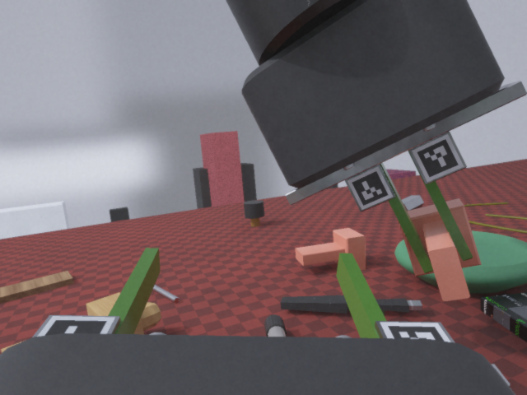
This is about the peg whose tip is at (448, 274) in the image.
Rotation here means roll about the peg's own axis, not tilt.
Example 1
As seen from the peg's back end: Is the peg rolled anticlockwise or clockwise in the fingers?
anticlockwise
